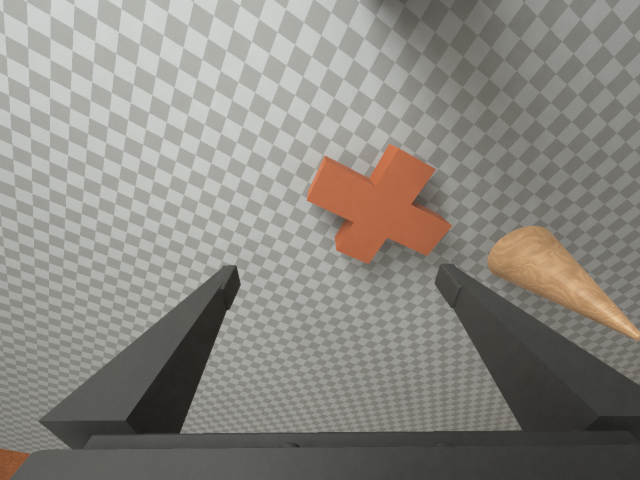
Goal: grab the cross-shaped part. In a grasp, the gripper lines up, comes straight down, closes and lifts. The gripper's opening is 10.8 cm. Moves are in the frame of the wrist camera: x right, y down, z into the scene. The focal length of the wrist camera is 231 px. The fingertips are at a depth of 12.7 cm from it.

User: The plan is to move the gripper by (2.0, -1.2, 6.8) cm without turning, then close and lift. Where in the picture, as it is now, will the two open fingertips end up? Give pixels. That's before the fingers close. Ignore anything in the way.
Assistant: (290, 248) and (419, 247)

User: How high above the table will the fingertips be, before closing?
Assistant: 0.9 cm

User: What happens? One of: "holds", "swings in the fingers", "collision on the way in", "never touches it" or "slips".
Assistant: collision on the way in

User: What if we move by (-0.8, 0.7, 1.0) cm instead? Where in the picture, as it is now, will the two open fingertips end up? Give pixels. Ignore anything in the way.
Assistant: (231, 284) and (414, 283)

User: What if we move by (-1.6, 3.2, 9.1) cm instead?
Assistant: (255, 294) and (370, 293)

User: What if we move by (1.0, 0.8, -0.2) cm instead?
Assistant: (255, 291) and (457, 290)

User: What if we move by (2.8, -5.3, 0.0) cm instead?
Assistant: (289, 178) and (487, 177)

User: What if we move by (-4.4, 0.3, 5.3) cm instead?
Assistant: (206, 268) and (345, 267)

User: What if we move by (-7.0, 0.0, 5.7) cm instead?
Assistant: (176, 264) and (312, 263)

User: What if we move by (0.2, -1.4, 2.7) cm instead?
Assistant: (256, 247) and (419, 246)

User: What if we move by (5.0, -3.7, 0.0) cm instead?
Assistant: (331, 208) and (528, 207)
